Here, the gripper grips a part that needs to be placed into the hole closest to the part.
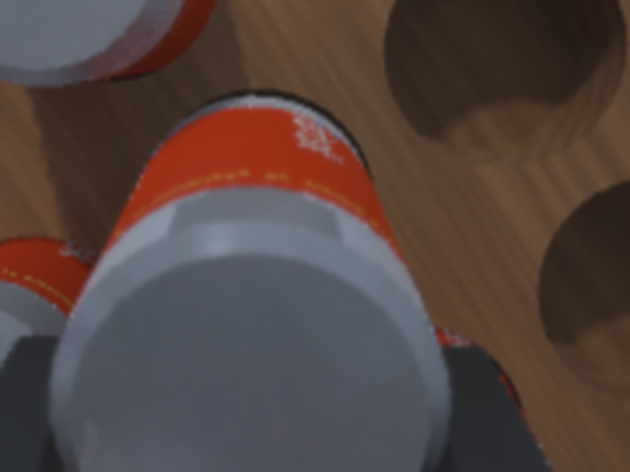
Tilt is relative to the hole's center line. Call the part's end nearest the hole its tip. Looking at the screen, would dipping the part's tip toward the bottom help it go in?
Yes

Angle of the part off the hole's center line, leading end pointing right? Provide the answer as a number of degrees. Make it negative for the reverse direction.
-4.0

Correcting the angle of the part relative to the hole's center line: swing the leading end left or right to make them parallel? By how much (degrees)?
right, 4.0°

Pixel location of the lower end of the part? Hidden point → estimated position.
(255, 207)

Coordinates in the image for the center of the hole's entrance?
(260, 202)

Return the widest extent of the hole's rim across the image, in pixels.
228 px

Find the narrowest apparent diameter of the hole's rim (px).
222 px

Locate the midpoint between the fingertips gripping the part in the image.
(250, 362)

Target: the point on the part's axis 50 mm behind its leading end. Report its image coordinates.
(249, 380)

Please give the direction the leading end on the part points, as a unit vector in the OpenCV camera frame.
[0.03, -0.22, 0.98]

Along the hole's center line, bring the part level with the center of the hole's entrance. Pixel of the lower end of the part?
(259, 197)
